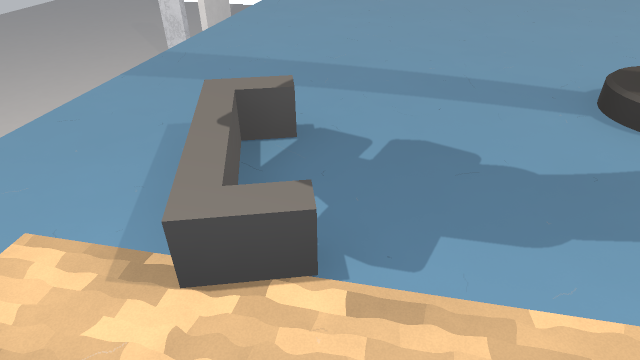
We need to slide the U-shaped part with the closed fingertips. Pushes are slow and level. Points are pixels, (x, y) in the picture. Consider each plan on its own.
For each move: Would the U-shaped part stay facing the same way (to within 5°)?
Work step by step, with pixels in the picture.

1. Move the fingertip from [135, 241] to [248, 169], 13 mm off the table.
Center of mass: [232, 158]
Looking along the push, its line passes 10 mm right of the center of mass.
Pushing on the right turns it counterclockwise.
Answer: No.

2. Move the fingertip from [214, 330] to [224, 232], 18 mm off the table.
Center of mass: [232, 158]
The line of the push goes through the center of mass.
That leaves almost no lever to turn it.
Answer: Yes.
